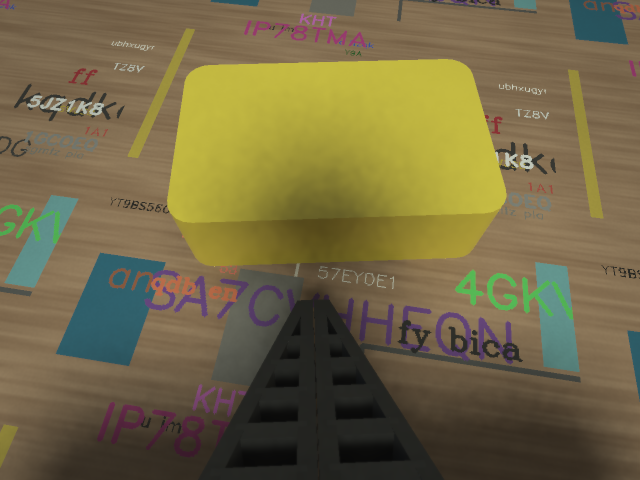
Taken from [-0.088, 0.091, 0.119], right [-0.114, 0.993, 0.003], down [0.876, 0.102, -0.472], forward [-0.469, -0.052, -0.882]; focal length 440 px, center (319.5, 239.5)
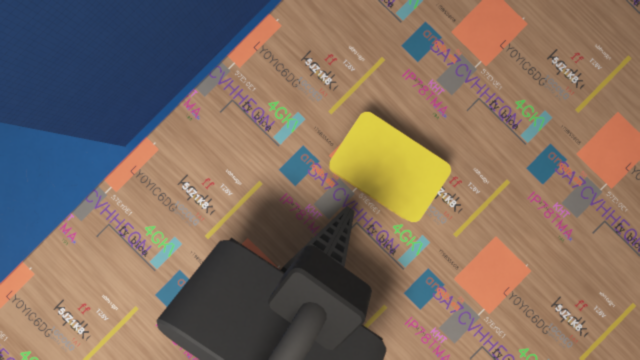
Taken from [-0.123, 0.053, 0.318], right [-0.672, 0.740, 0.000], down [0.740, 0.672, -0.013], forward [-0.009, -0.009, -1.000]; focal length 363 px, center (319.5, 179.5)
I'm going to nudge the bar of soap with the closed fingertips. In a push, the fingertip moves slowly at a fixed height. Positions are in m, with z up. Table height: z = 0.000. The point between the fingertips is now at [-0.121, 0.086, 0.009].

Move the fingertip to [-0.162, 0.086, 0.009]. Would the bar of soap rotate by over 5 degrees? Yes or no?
No

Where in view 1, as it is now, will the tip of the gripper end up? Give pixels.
[330, 196]

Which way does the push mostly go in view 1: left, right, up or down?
up
